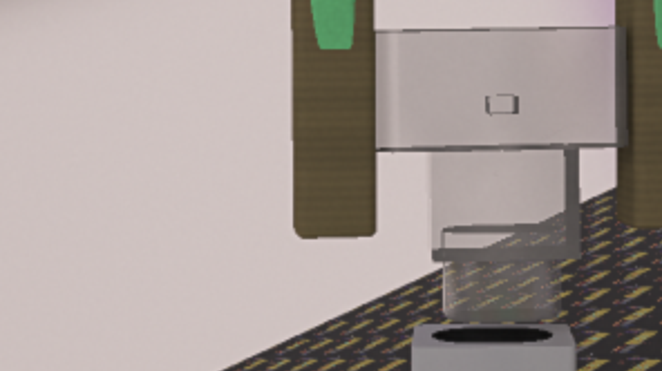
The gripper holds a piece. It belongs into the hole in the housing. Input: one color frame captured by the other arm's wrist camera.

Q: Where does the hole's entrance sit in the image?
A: (492, 335)
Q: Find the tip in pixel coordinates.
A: (502, 315)
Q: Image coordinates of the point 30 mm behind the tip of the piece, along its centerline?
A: (498, 65)
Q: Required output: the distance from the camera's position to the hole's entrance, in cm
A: 16.0 cm
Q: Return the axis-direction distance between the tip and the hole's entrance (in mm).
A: 2.1 mm
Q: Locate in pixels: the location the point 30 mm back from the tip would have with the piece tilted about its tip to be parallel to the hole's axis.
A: (500, 65)
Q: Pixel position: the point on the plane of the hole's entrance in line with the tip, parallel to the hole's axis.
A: (502, 332)
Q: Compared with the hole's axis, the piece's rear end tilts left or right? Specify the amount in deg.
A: left, 0.4 degrees
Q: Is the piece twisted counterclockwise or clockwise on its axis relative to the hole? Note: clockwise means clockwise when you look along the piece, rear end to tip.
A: counterclockwise
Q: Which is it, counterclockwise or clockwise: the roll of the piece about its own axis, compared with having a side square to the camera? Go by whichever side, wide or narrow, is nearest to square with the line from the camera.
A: counterclockwise
